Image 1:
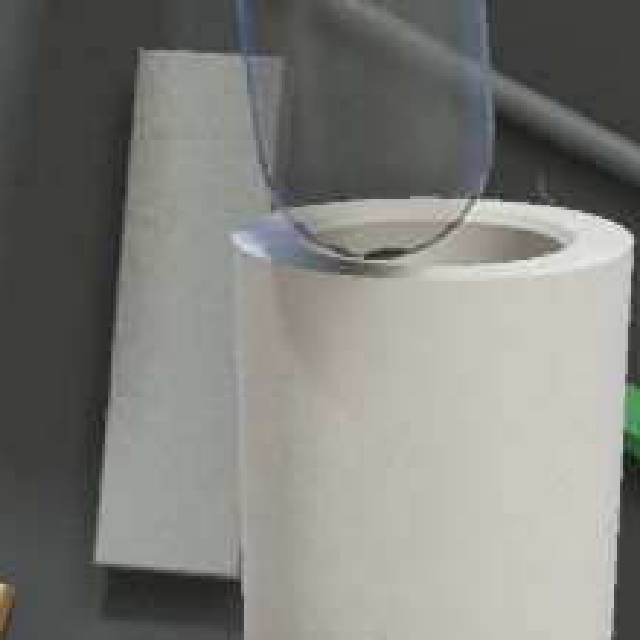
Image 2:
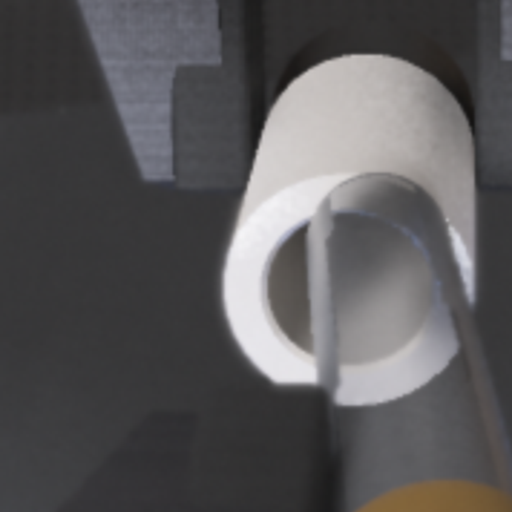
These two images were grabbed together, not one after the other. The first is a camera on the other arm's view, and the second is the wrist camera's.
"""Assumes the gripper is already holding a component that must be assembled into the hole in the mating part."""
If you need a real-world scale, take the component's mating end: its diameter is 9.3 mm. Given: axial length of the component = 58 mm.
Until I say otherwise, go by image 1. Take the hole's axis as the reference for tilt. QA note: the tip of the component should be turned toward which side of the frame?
Left
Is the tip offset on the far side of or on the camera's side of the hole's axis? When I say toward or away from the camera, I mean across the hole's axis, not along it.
Camera's side
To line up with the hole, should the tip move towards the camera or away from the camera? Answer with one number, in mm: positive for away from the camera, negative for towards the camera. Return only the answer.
5.2
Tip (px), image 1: (386, 254)
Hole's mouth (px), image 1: (433, 235)
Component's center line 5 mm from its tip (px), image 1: (373, 125)
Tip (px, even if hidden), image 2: (374, 222)
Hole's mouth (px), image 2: (349, 293)
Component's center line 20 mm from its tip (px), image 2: (394, 335)
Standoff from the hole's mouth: 0.3 mm
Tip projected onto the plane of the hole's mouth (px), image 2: (374, 221)
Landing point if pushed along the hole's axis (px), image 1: (386, 260)
